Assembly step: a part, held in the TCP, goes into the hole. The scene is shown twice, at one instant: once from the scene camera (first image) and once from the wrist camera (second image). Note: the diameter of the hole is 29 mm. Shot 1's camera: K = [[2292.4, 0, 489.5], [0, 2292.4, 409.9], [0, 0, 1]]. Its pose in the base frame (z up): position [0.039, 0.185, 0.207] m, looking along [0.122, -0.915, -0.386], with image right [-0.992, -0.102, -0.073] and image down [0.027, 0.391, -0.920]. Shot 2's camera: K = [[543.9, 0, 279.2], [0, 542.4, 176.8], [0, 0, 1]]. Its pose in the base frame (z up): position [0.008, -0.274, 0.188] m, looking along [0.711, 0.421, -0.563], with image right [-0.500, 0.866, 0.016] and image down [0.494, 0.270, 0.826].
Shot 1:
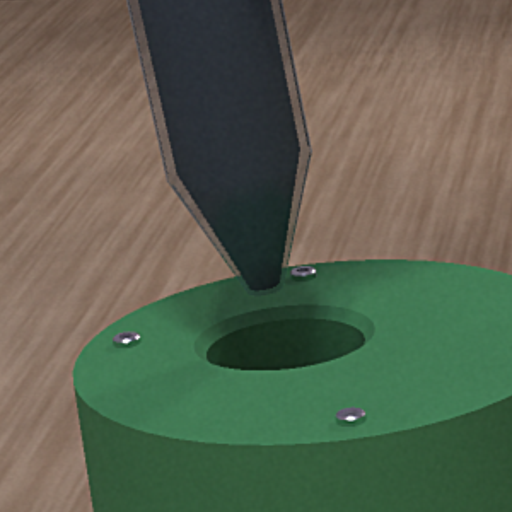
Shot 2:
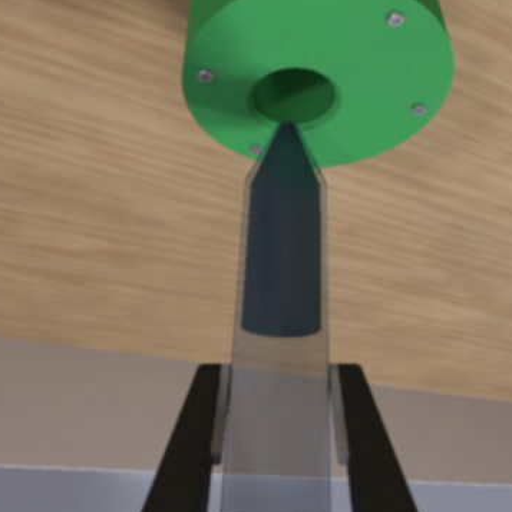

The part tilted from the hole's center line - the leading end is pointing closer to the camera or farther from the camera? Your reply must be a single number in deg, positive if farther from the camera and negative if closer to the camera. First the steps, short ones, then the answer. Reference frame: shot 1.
Leading end at (265, 289)
50 mm back along its center line: (208, 18)
If it were straight, that would be at (233, 16)
The difference has a component of 1.5 px farther from the camera
At about 1.27 px/mm, that's 1.5 / 1.27 = 1.2 mm
Its back end leans asin(1.2 / 50) = 1° that way, so its leading end points closer to the camera
Answer: -1
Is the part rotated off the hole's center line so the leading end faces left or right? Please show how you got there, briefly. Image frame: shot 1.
Leading end at (265, 289)
50 mm back along its center line: (208, 18)
If it were straight, that would be at (233, 16)
The difference has a component of 25.2 px left
At about 5.82 px/mm, that's 25.2 / 5.82 = 4.3 mm
Its back end leans asin(4.3 / 50) = 5° that way, so its leading end points right
Answer: Right
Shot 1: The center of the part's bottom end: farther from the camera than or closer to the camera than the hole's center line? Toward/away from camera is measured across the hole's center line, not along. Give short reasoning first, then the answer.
Shot 1: leading end at (265, 289), hole at (284, 336)
Shot 2: leading end at (287, 125), hole at (293, 102)
Let g be the gap along the axis, d the offset away from shot 1's camera, and s the offset to the right in shot 1
s ≈ -2.4 mm
In shot 1 it looks 8.9 mm out along the axis: 0.94 g + 0.35 d = 8.9
In shot 2 it looks -2.5 mm across the axis (right is positive): -0.94 d + 0.34 s = -2.5
Solving: g = 8.8 mm, d = 1.8 mm
Answer: Farther
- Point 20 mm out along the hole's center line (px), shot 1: (272, 232)
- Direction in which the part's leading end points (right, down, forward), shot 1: [0.16, 0.92, 0.37]
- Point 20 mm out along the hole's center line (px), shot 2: (295, 148)
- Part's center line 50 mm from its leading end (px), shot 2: (283, 264)
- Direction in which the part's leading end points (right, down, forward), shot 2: [0.03, -0.87, 0.50]
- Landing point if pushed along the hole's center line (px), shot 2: (286, 105)
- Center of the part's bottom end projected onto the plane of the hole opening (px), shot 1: (270, 334)
